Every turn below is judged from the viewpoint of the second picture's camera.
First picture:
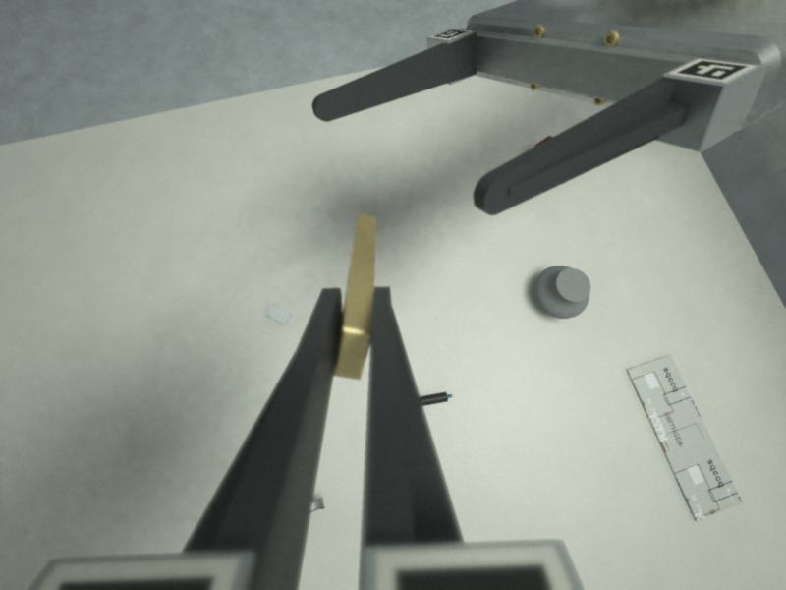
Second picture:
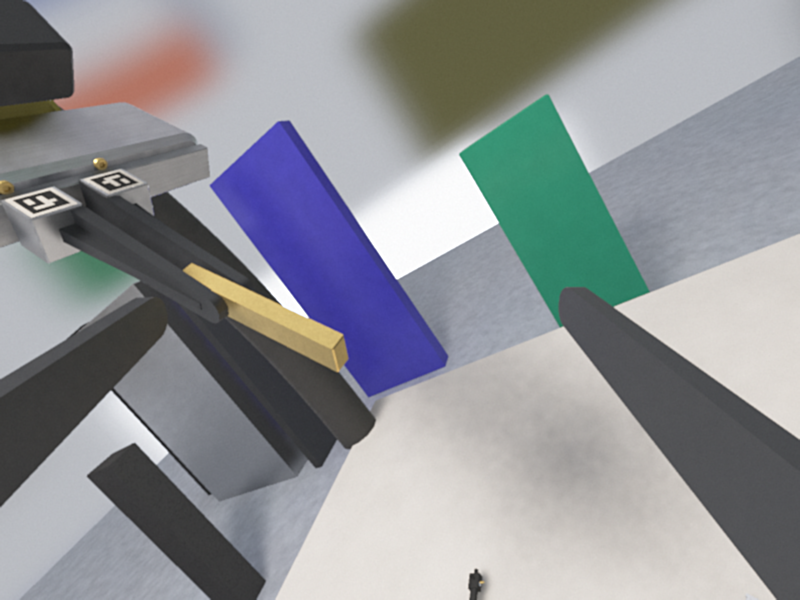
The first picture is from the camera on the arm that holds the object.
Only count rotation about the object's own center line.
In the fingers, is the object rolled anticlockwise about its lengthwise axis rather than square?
yes
